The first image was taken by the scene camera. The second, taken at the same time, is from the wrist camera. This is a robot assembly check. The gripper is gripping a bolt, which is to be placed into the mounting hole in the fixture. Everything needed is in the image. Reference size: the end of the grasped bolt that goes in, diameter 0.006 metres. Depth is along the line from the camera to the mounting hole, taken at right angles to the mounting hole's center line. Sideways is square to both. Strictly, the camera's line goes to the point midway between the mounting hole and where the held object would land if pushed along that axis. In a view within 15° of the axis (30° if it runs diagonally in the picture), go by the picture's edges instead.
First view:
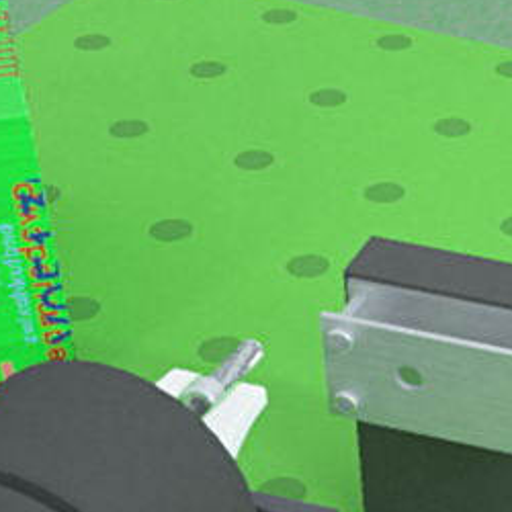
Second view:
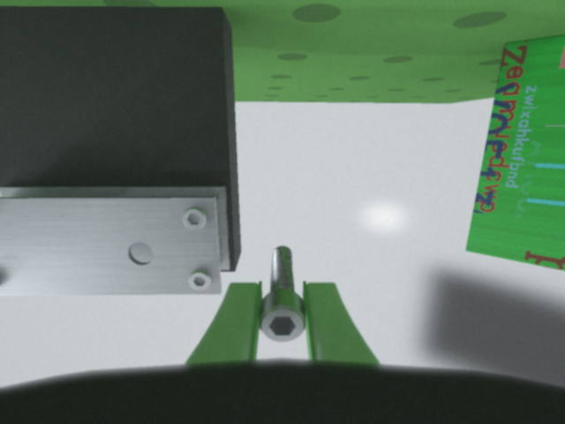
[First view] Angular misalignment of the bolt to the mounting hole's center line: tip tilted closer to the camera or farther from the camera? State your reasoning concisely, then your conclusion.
Tip at (252, 349)
20 mm back along its center line: (214, 388)
If it were straight, that would be at (214, 394)
The difference has a component of 4.7 px closer to the camera
At about 2.88 px/mm, that's 4.7 / 2.88 = 1.6 mm
Its rear end leans asin(1.6 / 20) = 5° that way, so its tip points farther from the camera
Final answer: Farther
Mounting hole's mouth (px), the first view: (408, 378)
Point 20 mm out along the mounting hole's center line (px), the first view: (376, 425)
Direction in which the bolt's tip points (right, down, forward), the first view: [0.25, -0.53, 0.81]
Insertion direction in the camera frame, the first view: [0.27, -0.60, 0.76]
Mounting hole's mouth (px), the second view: (140, 253)
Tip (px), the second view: (282, 254)
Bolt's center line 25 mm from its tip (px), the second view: (282, 314)
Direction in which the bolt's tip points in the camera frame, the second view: [0.00, -0.36, 0.93]
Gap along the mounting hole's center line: 1.3 mm
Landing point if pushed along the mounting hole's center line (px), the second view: (282, 252)
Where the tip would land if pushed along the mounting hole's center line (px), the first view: (254, 346)
